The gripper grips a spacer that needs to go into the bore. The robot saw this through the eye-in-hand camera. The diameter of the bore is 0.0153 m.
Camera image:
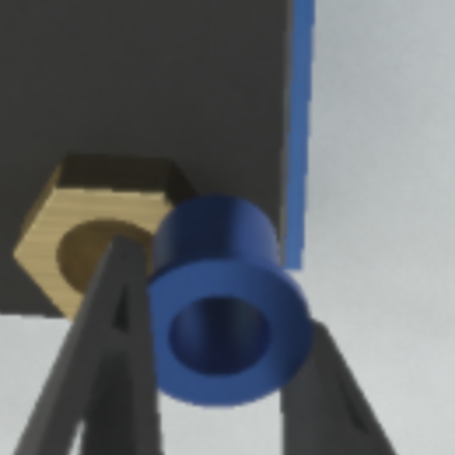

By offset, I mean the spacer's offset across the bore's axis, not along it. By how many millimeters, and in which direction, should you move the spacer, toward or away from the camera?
10.6 mm away from the camera
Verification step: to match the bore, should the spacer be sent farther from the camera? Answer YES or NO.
YES
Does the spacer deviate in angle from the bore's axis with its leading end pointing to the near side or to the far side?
Far side
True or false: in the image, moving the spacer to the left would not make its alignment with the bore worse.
True
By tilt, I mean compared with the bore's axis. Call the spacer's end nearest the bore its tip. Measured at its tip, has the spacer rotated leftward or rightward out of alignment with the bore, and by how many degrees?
Leftward, 7°
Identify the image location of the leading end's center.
(214,248)
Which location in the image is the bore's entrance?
(114,264)
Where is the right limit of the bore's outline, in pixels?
(173,277)
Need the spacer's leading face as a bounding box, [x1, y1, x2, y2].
[152, 194, 276, 298]
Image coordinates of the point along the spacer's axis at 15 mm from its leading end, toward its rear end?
(218,324)
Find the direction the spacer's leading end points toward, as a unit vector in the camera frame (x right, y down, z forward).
[0.00, -0.55, 0.84]
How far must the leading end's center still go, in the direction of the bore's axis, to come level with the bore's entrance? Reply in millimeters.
4.7 mm
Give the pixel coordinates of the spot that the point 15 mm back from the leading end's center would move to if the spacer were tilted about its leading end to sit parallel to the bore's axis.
(199,337)
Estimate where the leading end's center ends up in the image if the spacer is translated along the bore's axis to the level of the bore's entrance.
(219,222)
